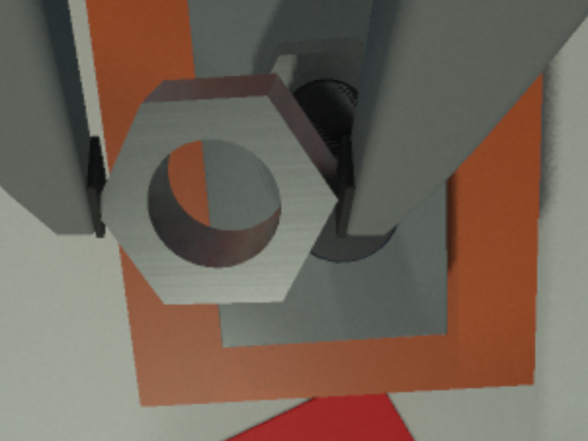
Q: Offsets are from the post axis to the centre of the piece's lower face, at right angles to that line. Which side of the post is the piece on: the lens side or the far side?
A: the lens side
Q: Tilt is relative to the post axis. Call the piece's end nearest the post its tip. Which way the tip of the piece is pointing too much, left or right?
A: It points too much to the right.
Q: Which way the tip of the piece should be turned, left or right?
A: It should be turned to the left.
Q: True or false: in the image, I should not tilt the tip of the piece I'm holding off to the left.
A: False
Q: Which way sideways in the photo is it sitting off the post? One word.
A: left
